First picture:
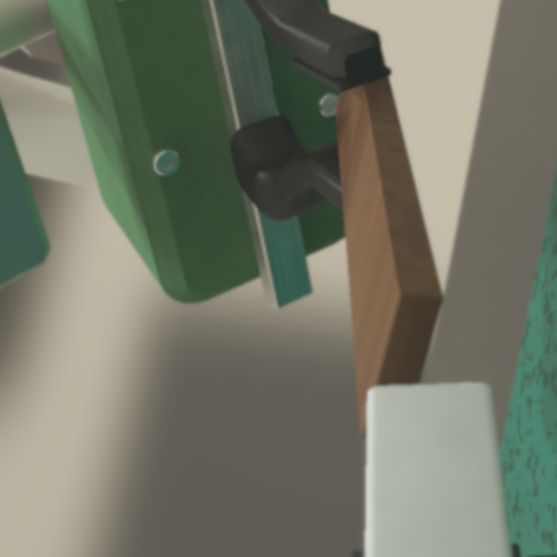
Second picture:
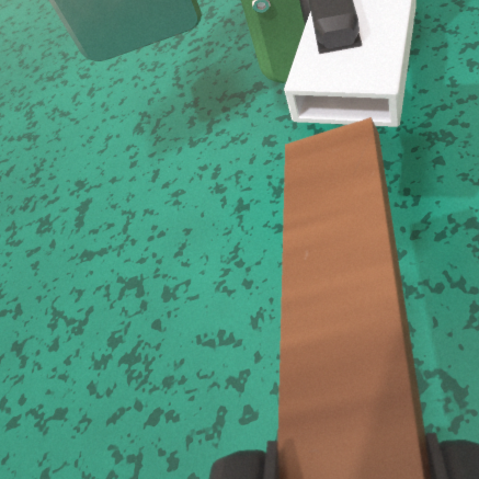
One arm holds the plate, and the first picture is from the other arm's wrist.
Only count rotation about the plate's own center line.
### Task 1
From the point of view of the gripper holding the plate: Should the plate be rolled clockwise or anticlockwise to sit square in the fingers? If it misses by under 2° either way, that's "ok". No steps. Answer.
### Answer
clockwise
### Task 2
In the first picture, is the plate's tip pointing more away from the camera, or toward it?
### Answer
toward
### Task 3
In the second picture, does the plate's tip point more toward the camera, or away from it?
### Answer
away
